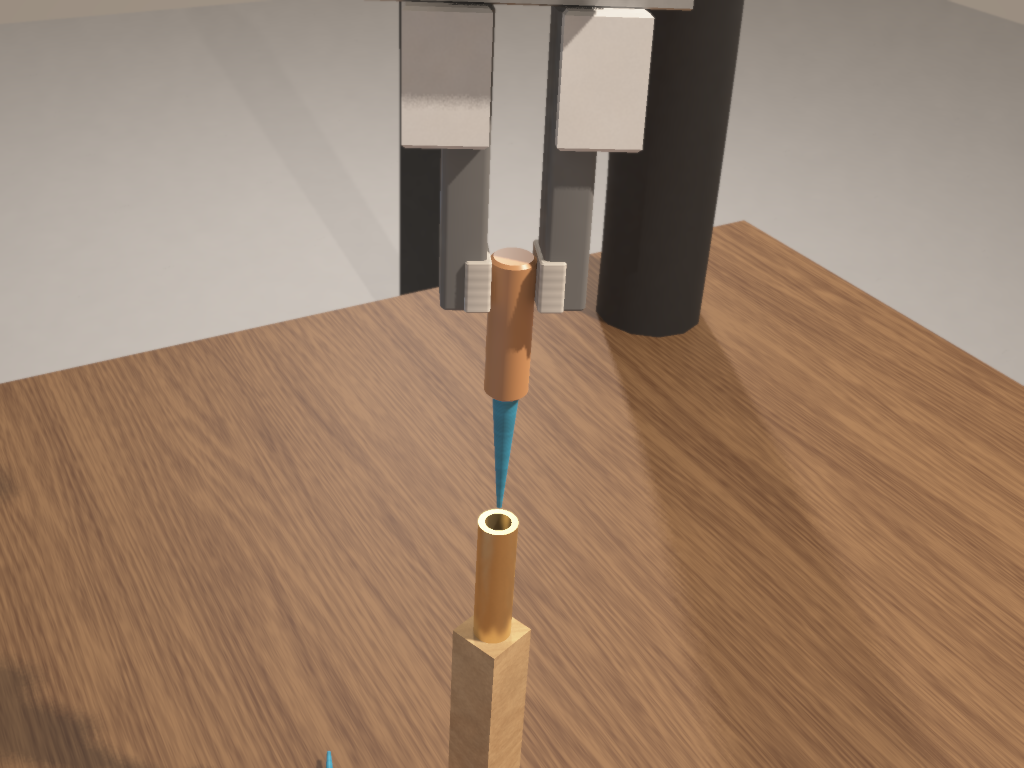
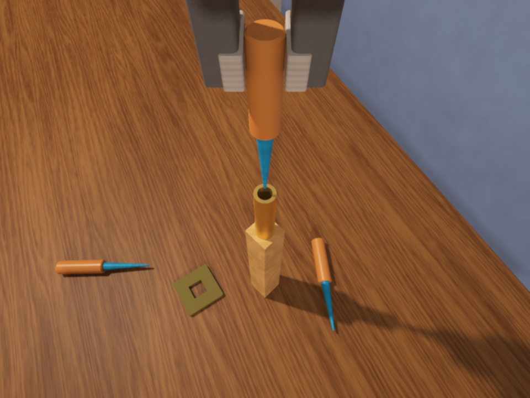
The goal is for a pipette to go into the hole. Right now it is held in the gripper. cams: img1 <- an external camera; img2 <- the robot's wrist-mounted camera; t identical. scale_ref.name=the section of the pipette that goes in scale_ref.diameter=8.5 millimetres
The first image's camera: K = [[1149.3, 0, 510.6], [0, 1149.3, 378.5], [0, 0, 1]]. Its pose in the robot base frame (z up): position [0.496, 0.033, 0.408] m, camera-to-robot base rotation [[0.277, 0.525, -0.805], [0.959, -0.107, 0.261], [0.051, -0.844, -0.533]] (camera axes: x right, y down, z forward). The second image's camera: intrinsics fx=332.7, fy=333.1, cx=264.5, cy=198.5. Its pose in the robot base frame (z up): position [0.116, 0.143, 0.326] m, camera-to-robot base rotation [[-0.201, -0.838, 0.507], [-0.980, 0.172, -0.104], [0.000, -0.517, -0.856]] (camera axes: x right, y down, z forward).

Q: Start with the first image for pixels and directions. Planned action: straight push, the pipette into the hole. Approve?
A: Yes. It's lined up and straight, so slide it straight in.
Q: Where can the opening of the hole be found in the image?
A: (498, 521)
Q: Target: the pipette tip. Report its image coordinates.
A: (499, 506)
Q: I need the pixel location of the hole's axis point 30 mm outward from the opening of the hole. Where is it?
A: (502, 448)
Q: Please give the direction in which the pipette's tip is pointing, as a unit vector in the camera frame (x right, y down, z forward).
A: [-0.05, 0.84, 0.54]
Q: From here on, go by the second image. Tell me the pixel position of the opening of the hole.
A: (264, 193)
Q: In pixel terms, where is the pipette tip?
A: (264, 187)
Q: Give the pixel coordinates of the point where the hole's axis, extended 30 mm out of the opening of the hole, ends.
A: (264, 160)
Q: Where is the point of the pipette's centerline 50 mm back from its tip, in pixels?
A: (264, 122)
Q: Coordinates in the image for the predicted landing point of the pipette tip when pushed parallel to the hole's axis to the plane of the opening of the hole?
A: (264, 193)
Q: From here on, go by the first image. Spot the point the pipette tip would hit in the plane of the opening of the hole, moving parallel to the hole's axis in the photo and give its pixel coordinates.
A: (498, 521)
